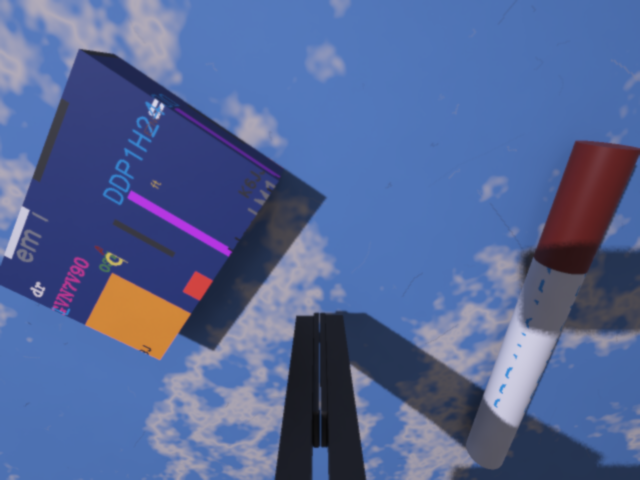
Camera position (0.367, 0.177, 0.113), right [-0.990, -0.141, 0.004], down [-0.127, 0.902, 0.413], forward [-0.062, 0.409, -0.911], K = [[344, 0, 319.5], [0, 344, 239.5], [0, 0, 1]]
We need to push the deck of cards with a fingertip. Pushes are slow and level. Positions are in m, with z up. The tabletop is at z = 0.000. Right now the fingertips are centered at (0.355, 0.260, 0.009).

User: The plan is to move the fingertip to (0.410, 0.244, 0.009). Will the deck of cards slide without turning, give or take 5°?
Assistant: No.
